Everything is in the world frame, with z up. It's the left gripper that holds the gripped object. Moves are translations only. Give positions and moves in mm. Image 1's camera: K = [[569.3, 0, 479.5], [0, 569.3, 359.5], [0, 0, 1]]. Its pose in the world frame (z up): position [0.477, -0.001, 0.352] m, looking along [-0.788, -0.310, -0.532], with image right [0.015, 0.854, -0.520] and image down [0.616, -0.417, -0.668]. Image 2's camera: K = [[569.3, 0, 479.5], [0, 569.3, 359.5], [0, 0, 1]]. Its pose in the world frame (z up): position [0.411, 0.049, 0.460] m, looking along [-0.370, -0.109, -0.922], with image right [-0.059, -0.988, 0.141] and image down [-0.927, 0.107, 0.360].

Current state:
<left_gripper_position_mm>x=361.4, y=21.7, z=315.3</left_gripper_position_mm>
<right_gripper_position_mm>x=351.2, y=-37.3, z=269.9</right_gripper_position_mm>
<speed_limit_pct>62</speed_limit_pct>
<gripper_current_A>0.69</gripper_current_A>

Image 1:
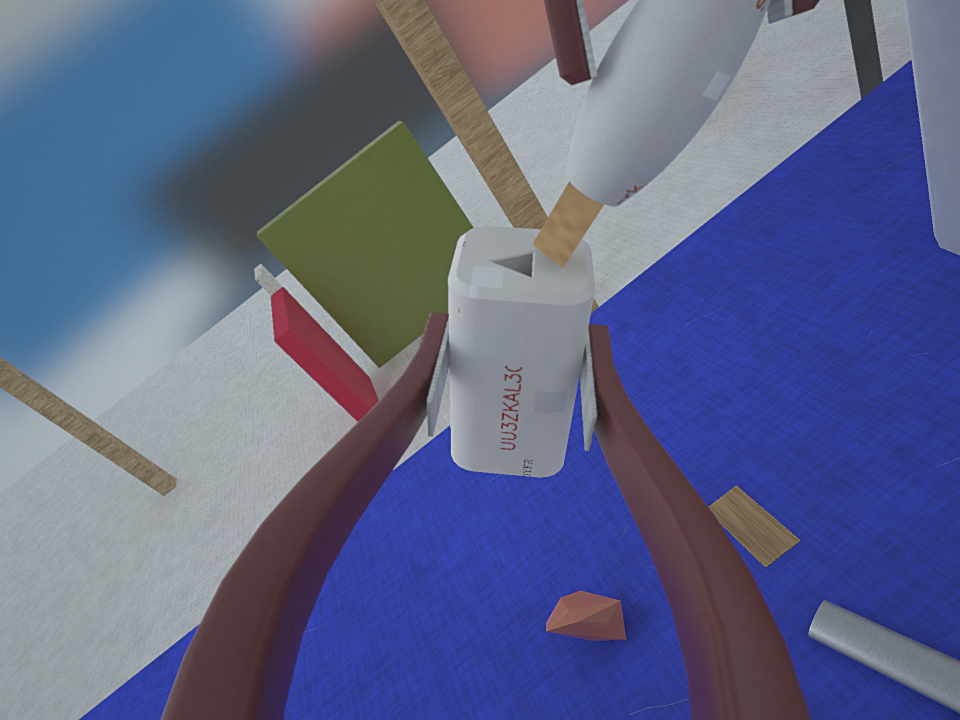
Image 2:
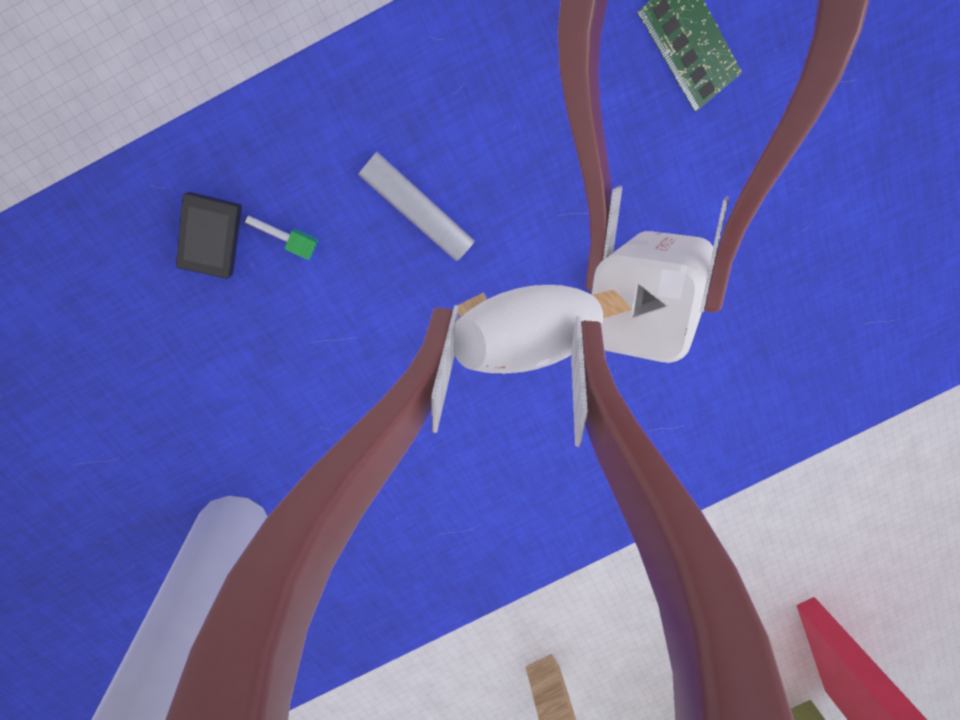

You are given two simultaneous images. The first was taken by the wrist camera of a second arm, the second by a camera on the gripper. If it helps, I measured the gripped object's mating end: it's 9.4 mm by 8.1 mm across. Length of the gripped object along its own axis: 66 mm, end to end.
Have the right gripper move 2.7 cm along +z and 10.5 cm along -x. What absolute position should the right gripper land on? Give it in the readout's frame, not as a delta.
x=246.2, y=-37.3, z=296.9
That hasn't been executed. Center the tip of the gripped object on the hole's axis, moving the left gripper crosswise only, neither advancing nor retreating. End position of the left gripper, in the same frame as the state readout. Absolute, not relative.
x=362.3, y=15.0, z=319.5
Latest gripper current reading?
0.69 A
